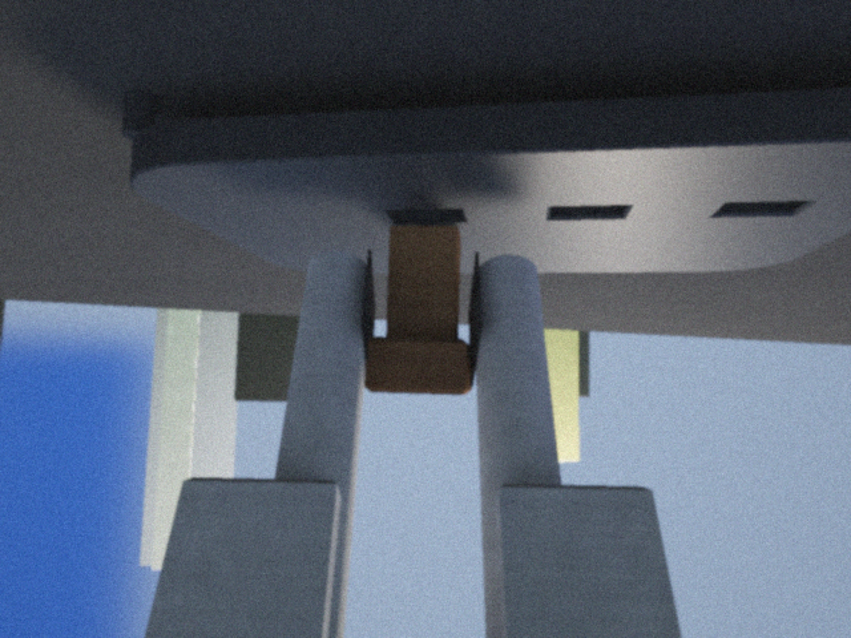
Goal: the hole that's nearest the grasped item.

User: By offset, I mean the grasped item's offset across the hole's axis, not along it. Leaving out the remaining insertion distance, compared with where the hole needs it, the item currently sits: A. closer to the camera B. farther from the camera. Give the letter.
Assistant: B
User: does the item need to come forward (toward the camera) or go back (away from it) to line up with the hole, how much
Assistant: forward, 7 mm
